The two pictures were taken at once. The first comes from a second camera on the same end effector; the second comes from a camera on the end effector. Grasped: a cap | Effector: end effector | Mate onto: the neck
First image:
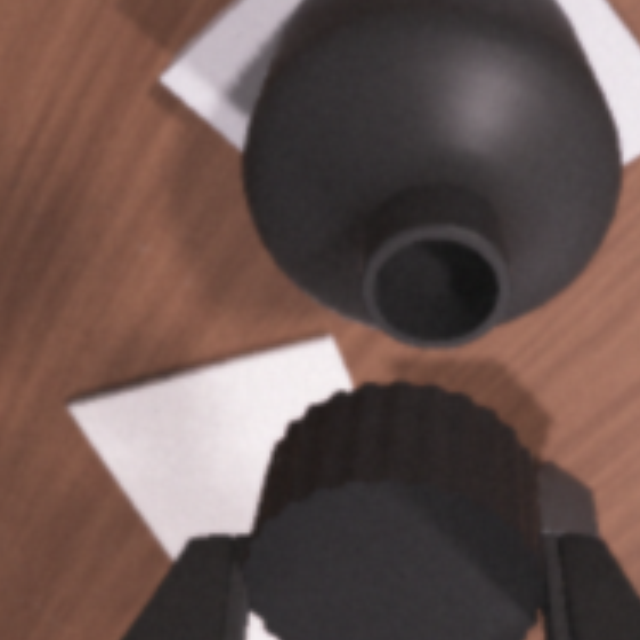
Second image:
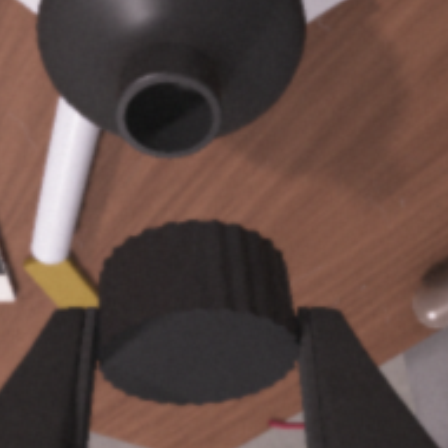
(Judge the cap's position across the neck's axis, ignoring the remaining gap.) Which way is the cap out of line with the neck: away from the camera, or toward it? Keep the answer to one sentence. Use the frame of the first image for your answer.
It is out of line toward the camera.

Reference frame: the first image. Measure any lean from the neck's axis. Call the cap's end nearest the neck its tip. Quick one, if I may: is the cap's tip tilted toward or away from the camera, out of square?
Away

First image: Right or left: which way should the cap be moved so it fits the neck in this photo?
right

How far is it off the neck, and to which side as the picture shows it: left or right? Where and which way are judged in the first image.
4.0 mm to the left

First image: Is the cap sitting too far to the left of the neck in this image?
Yes
